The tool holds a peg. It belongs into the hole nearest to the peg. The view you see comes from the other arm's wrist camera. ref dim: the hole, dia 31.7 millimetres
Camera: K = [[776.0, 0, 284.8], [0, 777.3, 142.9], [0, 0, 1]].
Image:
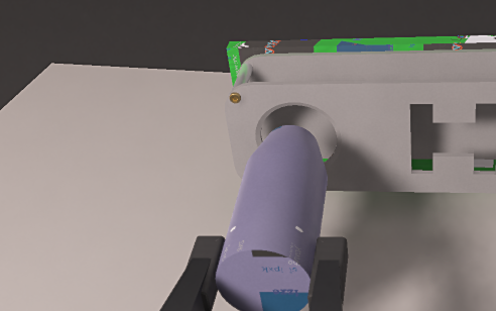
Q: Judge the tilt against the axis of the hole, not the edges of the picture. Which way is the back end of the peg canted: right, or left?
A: It's canted right.

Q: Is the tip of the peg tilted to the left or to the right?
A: The tip is tilted to the left.

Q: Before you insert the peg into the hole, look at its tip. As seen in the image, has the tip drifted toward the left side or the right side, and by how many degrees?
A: The left side, 2 degrees

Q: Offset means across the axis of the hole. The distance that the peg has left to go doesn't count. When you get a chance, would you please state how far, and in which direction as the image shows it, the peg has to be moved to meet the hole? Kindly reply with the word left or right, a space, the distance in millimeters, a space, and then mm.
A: right 2 mm

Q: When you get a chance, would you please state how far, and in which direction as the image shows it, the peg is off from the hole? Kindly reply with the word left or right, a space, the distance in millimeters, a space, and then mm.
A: left 2 mm

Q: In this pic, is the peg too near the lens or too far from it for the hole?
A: Too near
